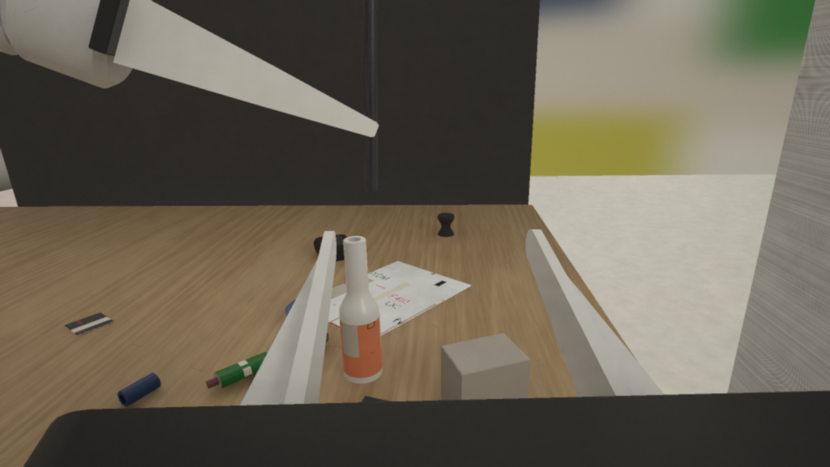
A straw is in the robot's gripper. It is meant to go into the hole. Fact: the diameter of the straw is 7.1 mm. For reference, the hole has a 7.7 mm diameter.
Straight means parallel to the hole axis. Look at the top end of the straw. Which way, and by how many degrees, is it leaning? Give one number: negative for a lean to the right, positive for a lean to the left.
-3°
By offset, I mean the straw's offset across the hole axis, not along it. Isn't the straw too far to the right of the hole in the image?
Yes
